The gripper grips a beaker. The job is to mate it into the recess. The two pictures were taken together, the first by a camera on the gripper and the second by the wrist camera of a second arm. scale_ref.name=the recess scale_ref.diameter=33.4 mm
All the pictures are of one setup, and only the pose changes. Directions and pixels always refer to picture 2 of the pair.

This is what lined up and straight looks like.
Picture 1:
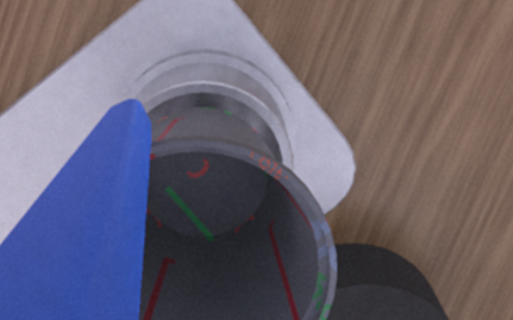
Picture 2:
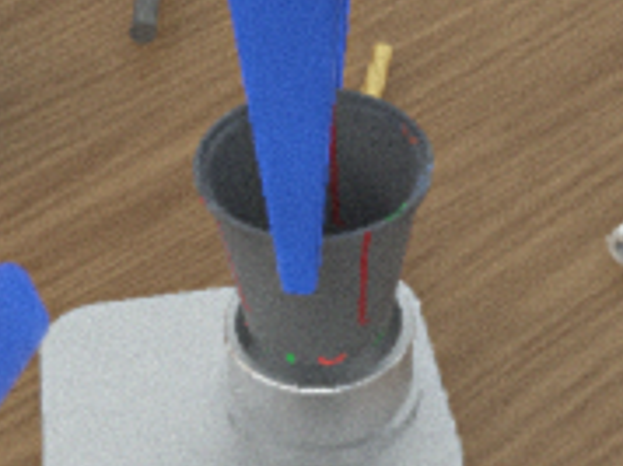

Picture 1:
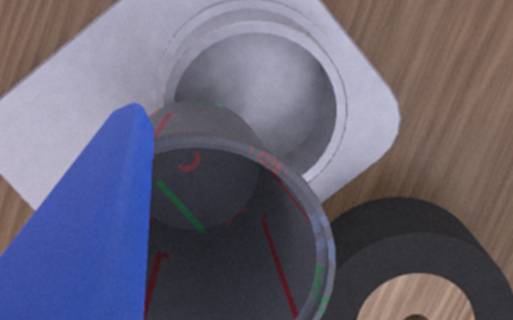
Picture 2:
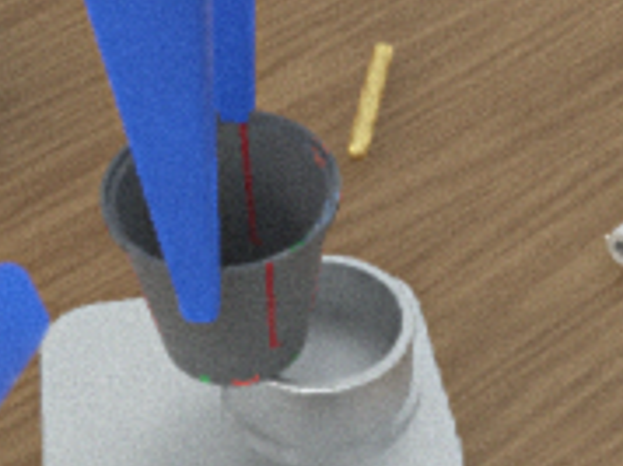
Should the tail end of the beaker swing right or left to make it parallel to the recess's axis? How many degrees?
0.2° right
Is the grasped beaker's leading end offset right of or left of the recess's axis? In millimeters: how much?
16.5 mm left
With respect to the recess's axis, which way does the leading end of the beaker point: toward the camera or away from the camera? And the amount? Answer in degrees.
2.0° away
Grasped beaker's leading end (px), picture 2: (235, 330)
